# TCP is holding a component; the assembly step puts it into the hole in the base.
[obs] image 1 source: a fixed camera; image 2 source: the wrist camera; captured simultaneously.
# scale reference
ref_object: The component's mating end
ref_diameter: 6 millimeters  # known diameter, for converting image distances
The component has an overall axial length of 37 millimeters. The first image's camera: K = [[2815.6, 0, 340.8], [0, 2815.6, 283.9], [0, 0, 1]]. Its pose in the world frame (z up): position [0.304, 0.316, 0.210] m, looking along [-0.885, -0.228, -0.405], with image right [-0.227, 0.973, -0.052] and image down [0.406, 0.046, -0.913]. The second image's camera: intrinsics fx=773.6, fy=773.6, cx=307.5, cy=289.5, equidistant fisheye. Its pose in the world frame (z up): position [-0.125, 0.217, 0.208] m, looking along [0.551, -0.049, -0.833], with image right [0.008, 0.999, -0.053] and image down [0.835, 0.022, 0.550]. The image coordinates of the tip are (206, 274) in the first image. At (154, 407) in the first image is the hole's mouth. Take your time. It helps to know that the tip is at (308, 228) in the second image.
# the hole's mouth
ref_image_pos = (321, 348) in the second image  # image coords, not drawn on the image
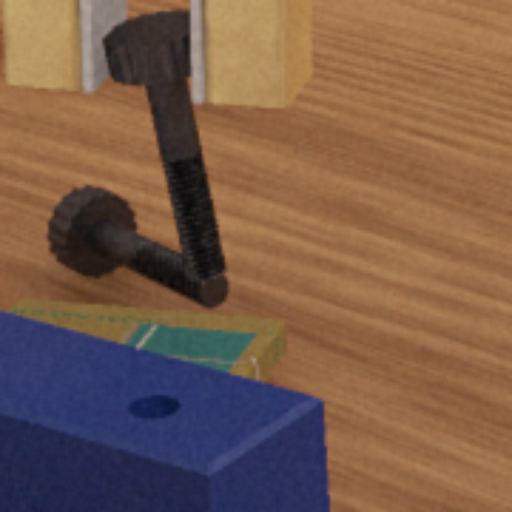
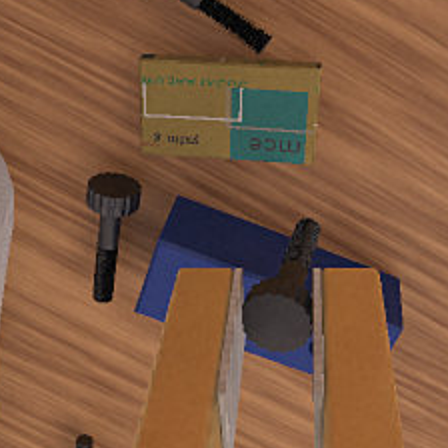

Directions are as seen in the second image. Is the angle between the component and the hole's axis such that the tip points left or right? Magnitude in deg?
Right, 7°

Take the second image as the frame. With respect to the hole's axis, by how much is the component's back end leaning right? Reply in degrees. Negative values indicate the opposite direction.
-7

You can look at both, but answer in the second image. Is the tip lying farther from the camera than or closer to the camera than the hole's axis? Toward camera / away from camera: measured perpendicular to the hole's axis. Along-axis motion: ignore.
Closer

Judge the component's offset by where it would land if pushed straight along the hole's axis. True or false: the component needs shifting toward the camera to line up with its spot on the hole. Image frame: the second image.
False

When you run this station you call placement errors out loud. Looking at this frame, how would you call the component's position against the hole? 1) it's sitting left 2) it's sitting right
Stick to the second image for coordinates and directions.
1

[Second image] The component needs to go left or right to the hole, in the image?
Right
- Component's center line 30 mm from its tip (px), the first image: (164, 73)
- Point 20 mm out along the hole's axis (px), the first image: (141, 264)
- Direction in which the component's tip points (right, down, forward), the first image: [0.17, 0.90, 0.40]
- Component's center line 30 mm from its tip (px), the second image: (282, 304)
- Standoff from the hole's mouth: 2.4 mm
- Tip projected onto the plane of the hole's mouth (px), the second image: (308, 223)
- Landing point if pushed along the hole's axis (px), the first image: (208, 289)

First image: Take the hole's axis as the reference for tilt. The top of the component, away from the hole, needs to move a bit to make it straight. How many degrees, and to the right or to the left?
7° to the right

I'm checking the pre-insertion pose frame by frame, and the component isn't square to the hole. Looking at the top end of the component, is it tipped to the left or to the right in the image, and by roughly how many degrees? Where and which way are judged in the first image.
To the left, about 7°

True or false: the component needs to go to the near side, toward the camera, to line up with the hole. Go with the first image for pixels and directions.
True

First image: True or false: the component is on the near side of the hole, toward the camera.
False
